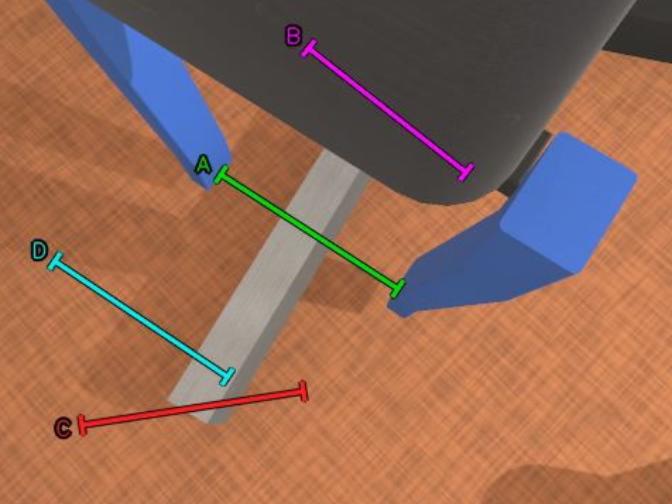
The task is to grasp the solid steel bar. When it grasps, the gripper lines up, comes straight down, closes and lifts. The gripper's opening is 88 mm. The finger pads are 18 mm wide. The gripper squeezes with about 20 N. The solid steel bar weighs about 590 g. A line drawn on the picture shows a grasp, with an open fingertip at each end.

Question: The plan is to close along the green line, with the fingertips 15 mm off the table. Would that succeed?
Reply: Yes.
